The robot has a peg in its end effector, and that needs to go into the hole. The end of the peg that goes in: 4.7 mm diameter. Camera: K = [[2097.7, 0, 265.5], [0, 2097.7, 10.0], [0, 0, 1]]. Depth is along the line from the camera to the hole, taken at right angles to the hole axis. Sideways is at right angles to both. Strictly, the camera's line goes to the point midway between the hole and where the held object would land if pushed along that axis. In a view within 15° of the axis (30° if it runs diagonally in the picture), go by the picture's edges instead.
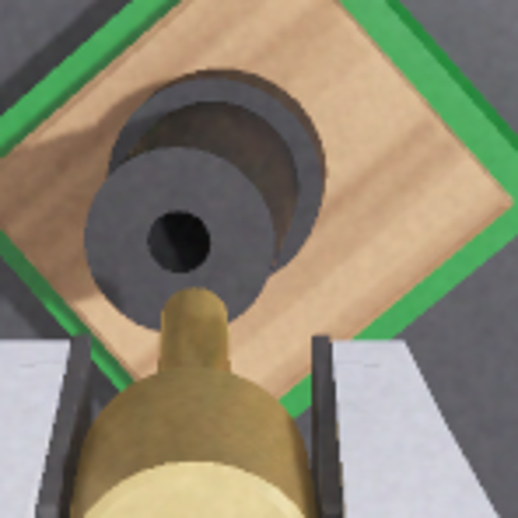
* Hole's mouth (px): x=179, y=242
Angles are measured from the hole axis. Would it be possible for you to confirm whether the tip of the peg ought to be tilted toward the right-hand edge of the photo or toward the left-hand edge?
It ought to be tilted toward the right-hand edge.
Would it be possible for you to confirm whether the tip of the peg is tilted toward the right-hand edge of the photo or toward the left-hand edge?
It is tilted toward the left-hand edge.
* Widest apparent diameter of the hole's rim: 64 px
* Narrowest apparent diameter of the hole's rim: 61 px
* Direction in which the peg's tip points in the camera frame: [-0.03, -0.13, 0.99]
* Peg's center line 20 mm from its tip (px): x=194, y=411
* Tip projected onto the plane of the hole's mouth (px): x=222, y=262
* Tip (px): x=194, y=319
